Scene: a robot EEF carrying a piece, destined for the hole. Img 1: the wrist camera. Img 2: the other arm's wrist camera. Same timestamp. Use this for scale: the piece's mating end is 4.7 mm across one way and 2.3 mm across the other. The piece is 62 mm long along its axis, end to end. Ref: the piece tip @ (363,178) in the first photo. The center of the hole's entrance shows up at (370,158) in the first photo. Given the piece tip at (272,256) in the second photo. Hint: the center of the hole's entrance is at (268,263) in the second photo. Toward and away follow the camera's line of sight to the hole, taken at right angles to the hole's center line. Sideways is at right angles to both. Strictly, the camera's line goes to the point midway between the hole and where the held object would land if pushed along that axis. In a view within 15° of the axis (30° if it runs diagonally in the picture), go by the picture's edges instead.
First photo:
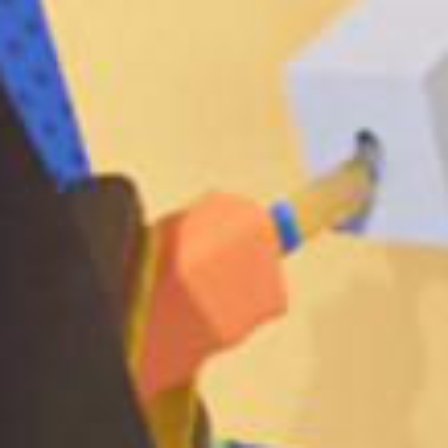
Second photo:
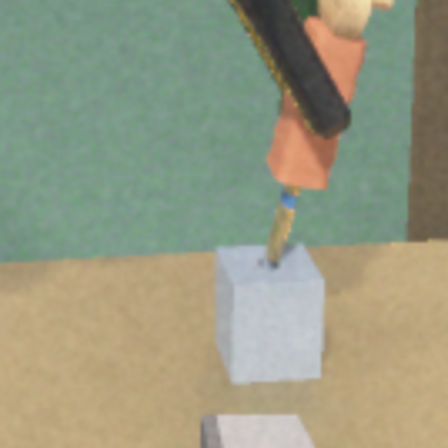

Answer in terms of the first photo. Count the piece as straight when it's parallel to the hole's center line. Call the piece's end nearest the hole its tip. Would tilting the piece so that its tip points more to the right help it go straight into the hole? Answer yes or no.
no

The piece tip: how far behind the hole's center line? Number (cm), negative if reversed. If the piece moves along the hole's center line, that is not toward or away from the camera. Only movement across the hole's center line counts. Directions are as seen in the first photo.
0.19
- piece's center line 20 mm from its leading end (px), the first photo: (190,286)
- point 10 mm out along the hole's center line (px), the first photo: (311,221)
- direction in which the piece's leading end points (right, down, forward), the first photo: [0.68, -0.31, 0.67]
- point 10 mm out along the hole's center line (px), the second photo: (269,201)
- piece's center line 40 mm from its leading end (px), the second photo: (341,11)
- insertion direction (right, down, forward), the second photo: [0.03, 0.90, 0.43]
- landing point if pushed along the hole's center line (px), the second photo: (272,259)
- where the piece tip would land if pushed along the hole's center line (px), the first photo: (365,175)
